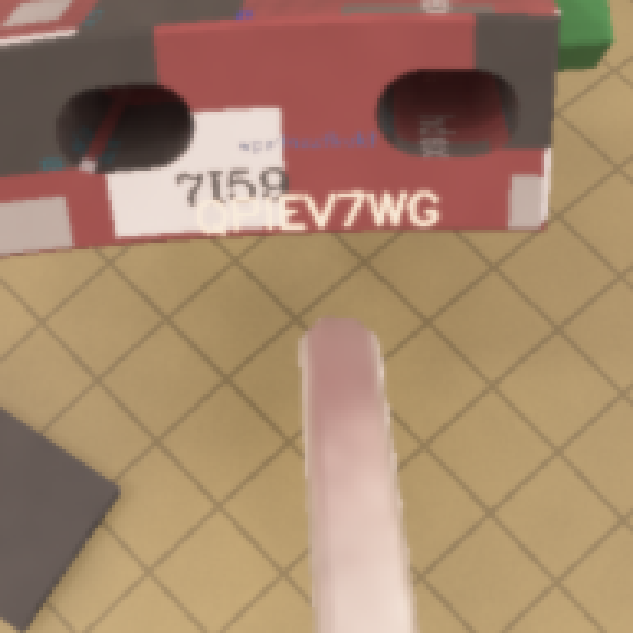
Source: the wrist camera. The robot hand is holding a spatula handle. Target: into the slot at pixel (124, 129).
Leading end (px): (338, 325)
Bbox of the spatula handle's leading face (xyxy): [315, 317, 361, 334]
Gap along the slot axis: 8.8 mm
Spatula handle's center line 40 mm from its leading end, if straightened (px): (329, 569)
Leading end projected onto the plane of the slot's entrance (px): (339, 287)
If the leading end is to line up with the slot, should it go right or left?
Left
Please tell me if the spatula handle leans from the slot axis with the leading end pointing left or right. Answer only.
Left
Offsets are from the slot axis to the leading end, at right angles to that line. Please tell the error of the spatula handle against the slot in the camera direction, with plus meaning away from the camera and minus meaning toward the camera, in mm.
+15.1 mm
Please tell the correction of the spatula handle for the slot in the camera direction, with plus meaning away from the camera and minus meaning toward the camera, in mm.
-15.1 mm
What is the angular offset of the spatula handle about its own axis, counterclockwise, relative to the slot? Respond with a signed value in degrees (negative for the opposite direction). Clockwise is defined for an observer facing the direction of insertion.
-6
